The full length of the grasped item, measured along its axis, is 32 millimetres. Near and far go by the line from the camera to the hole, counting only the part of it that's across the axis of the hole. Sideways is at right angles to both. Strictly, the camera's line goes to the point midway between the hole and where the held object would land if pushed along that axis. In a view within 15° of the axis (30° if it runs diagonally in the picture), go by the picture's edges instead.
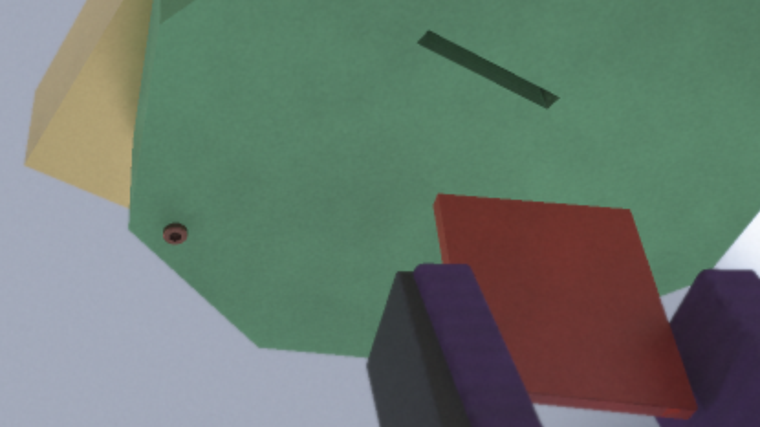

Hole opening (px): (489, 70)
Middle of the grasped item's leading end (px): (529, 206)
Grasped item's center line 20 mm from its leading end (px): (558, 322)
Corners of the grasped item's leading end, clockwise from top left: (437, 192), (629, 208), (622, 219), (432, 204)
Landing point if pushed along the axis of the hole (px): (491, 82)

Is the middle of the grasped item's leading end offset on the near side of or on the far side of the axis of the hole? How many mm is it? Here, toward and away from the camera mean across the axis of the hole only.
2.2 mm to the far side

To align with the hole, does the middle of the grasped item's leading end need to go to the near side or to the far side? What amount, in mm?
2.2 mm to the near side

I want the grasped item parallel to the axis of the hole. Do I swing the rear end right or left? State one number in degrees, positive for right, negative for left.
2

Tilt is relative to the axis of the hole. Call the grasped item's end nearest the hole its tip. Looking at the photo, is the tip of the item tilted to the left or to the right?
To the right.

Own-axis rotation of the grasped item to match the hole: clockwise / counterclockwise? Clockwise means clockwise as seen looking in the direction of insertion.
Clockwise

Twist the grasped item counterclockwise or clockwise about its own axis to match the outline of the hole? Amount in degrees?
25° clockwise
